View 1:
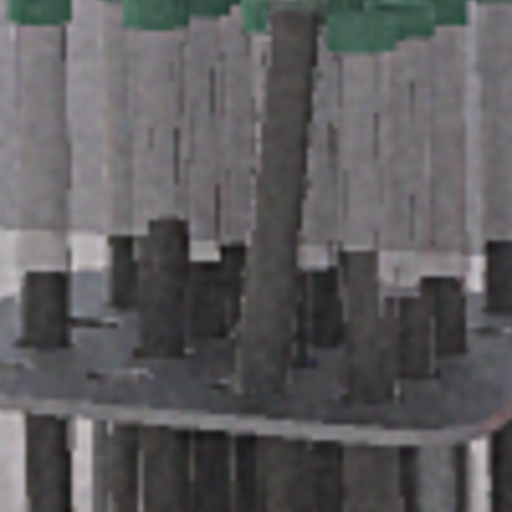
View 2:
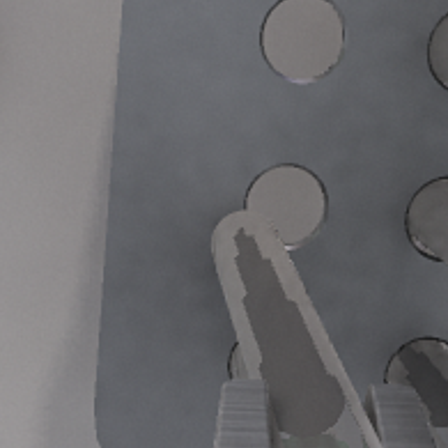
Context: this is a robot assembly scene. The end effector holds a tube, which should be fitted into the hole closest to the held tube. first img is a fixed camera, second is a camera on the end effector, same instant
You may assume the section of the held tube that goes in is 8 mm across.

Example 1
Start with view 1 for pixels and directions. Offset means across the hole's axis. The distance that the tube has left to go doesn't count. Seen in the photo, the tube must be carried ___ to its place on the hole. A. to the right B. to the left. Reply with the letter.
B
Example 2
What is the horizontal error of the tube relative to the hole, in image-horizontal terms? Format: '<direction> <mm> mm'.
right 2.7 mm
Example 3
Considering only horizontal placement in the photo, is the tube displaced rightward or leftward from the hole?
It's displaced rightward.
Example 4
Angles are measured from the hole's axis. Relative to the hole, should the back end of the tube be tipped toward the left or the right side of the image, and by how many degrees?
Toward the left side, 7 degrees
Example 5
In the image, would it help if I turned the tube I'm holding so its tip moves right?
Yes
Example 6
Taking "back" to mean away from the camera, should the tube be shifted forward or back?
back
